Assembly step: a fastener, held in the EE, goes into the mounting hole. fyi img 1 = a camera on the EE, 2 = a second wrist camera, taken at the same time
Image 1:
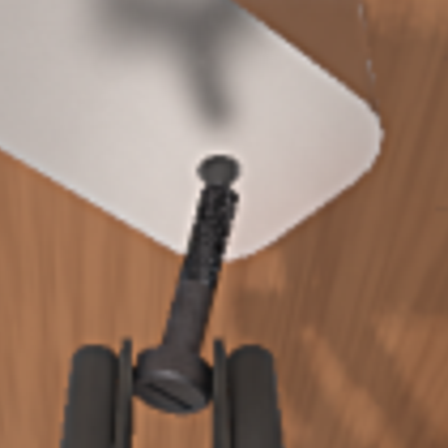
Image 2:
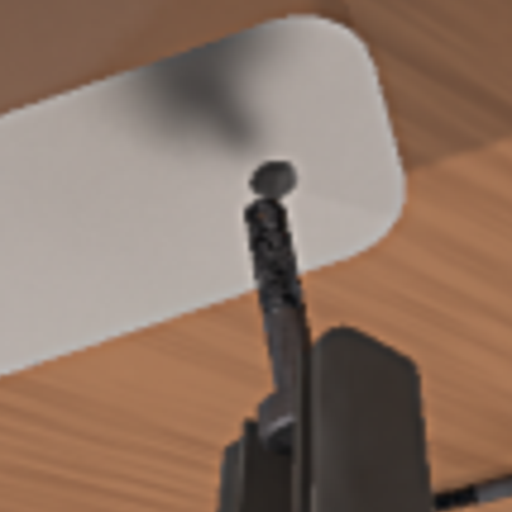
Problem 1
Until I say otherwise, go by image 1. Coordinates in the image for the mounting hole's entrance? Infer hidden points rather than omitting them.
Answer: (219, 171)

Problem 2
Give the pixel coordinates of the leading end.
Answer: (220, 194)

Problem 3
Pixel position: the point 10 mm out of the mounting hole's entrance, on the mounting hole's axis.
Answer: (220, 226)

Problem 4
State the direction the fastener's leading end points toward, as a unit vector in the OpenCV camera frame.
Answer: [0.22, -0.82, 0.52]

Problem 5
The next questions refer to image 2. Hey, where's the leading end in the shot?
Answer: (264, 209)

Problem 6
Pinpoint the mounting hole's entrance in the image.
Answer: (274, 180)

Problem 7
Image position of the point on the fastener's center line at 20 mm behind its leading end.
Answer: (292, 357)

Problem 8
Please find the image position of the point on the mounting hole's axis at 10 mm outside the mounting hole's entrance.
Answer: (290, 232)

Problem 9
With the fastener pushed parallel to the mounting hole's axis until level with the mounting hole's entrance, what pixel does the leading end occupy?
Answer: (253, 172)

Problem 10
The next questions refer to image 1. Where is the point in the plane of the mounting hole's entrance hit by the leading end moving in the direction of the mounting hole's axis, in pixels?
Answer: (219, 154)

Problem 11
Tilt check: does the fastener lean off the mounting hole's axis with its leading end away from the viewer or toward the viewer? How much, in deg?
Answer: toward, 5°

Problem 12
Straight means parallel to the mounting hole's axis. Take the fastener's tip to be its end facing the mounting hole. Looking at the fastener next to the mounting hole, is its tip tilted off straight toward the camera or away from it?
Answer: Its tip is tilted off toward the camera.

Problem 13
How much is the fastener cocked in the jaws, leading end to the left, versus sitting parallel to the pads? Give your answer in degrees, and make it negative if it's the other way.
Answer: -12

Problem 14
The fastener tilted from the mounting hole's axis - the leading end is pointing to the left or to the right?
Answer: right

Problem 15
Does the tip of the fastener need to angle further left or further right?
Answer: Further left

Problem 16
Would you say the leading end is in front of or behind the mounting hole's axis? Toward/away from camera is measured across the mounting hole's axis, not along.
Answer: in front

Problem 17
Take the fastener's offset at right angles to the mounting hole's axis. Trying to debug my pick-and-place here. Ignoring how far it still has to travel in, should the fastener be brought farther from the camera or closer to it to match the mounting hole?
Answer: Farther
